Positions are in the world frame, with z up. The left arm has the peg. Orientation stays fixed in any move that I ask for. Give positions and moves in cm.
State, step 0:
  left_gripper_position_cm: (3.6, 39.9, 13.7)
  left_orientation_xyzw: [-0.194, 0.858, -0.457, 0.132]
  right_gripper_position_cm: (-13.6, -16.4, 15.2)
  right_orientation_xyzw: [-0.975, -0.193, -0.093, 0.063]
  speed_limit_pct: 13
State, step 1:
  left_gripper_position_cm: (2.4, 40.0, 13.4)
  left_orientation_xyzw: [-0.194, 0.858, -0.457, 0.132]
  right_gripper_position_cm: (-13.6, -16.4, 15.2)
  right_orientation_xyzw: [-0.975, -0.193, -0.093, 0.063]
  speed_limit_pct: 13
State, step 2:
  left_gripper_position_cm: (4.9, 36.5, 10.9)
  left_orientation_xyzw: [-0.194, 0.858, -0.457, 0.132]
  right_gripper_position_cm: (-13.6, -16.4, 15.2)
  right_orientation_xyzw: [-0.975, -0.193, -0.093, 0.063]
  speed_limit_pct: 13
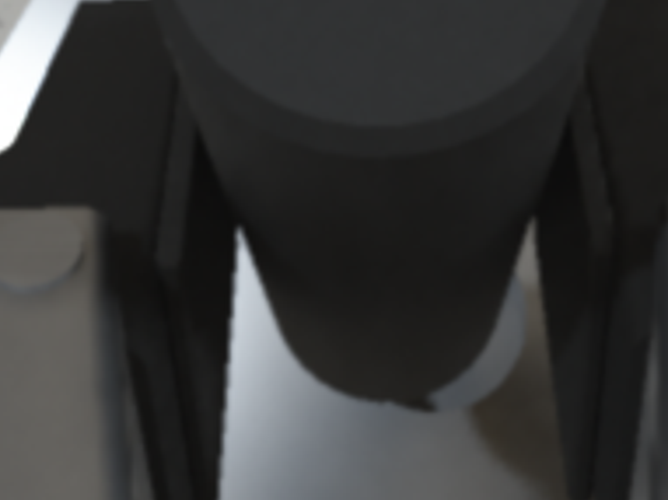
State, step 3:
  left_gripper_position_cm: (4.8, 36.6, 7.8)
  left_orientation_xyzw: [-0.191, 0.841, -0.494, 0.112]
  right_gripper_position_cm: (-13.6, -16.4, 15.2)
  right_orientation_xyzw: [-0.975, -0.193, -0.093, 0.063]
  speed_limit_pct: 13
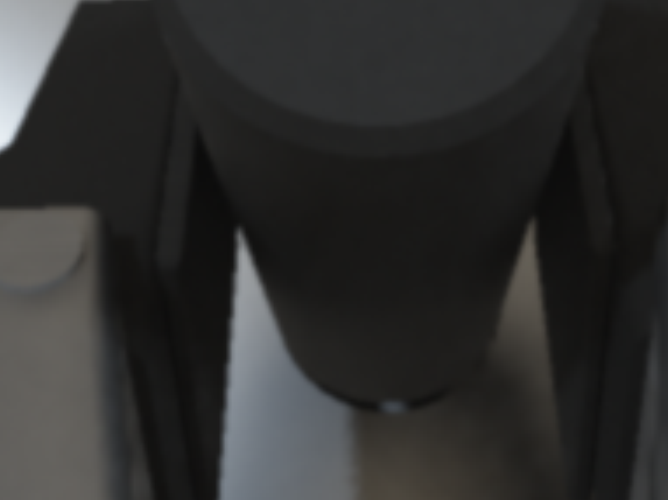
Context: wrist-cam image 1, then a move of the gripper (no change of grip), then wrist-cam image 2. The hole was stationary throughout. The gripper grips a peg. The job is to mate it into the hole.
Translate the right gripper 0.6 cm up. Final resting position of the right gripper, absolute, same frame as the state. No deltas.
(-13.6, -16.4, 15.8)

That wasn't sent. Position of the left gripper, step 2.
(4.9, 36.5, 10.9)
